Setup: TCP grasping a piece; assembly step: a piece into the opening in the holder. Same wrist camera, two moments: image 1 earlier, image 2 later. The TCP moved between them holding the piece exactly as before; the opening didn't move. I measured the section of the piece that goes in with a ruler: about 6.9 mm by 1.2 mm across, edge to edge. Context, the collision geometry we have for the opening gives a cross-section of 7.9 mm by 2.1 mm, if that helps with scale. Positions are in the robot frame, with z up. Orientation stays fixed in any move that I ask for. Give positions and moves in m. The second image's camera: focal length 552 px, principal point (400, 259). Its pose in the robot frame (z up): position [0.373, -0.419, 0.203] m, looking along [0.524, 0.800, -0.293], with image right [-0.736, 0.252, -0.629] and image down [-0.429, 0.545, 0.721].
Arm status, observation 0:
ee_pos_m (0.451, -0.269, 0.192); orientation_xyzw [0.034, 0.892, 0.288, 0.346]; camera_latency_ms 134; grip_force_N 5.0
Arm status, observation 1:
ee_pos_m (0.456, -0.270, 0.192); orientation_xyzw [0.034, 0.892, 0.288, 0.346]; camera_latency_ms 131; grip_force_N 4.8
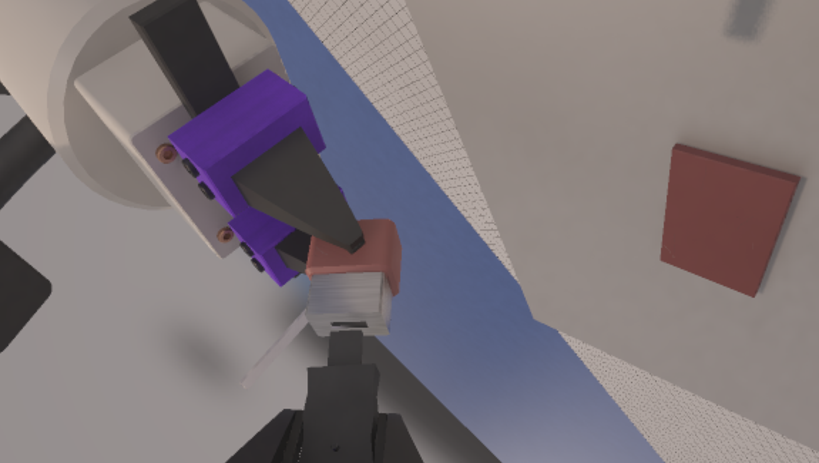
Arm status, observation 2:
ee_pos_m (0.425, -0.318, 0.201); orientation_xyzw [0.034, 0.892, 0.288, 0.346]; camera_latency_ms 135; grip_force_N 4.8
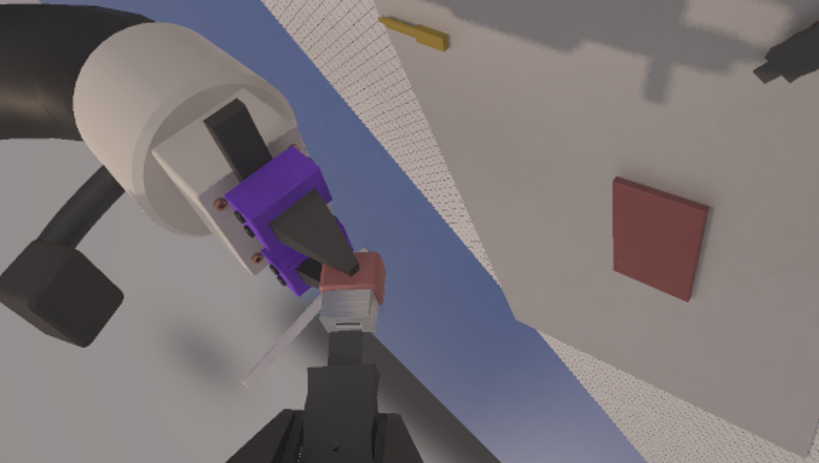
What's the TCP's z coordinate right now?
0.201
